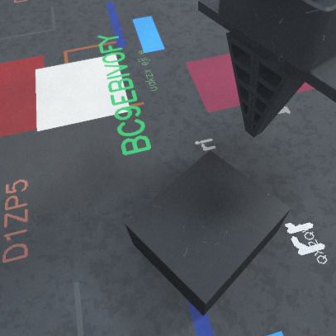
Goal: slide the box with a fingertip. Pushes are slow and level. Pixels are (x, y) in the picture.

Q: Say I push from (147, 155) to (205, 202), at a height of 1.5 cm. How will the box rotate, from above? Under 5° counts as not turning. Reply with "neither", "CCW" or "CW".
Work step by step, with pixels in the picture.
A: In the picture, it goes mostly right.
The center of mass is at (206, 227).
The push's line passes above the center of mass.
Pushing right, above the center of mass, turns it clockwise.
Answer: CW
